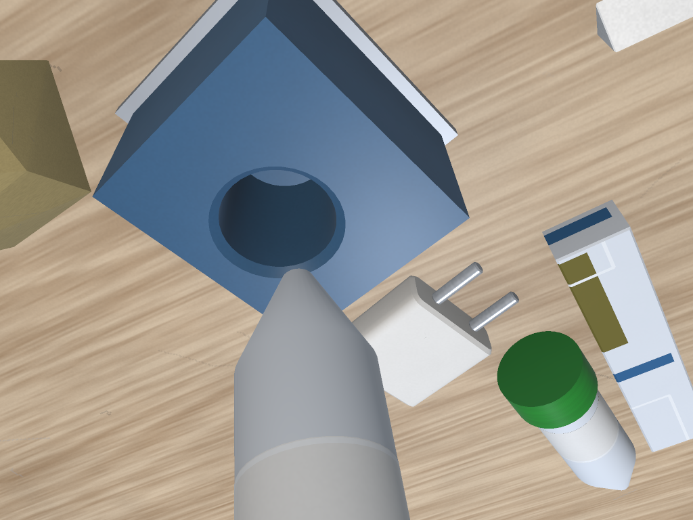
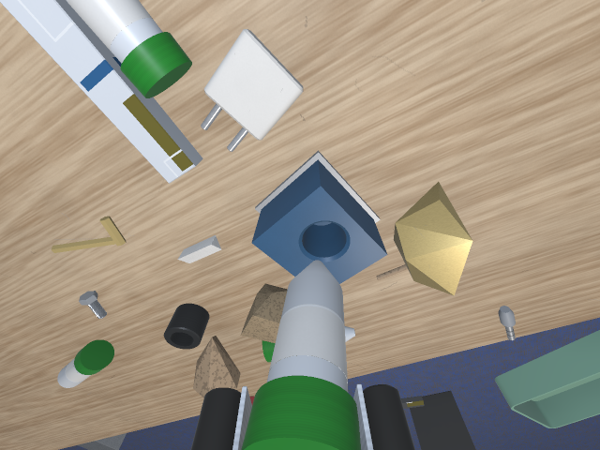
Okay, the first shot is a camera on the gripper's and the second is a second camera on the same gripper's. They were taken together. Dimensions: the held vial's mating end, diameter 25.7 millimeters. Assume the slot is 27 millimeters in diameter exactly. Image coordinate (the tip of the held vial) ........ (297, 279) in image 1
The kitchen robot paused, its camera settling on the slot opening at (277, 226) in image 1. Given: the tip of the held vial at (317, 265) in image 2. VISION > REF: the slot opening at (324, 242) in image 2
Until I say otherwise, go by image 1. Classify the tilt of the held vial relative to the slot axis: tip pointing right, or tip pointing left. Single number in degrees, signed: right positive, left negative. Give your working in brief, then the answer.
Tip at (297, 279)
30 mm back along its center line: (310, 406)
If it were straight, that would be at (294, 395)
The difference has a component of 16.6 px right
At about 5.93 px/mm, that's 16.6 / 5.93 = 2.8 mm
Its rear end leans asin(2.8 / 30) = 5° that way, so its tip points left
Answer: -5

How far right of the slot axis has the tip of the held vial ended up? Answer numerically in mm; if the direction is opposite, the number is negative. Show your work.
Tip at (297, 279), slot at (277, 226)
Gap along the axis ≈ 19.8 mm
Pushed straight in, it lands at (299, 223)
Its miss has a component of 21.3 px right
Scale that way ≈ 4.41 px/mm
Offset = 21.3 / 4.41 = 4.8 mm
Answer: 4.8

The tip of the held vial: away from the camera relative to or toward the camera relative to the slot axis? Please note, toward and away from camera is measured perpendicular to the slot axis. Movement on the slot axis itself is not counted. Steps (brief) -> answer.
Image 1: tip at (297, 279), slot at (277, 226)
Image 2: tip at (317, 265), slot at (324, 242)
Let g be the gap along the axis, d the offset away from image 1's camera, and s the offset to the right in image 1
s ≈ 4.8 mm
In image 1 it looks 10.6 mm out along the axis: 0.58 g + 0.82 d - 0.02 s = 10.6
In image 2 it looks 11.8 mm out along the axis: 0.6 g - 0.78 d - 0.17 s = 11.8
Solving: g = 19.8 mm, d = -1.0 mm
Answer: Toward

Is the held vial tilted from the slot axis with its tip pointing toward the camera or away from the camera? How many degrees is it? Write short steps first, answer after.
If it were straight, the held vial would be seen about 40° from end-on
It's seen about 46° from end-on
Its rear end leans 46 - 40 = 6° away from the camera, so its tip points toward the camera
Answer: Toward, 6°

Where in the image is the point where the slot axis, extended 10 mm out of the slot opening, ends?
(275, 252)

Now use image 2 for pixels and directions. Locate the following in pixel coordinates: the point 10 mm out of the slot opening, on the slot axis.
(325, 253)

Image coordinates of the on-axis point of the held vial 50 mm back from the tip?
(310, 342)

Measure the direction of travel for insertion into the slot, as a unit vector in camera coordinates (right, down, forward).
[0.01, -0.55, 0.84]

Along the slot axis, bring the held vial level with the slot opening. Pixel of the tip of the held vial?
(316, 242)
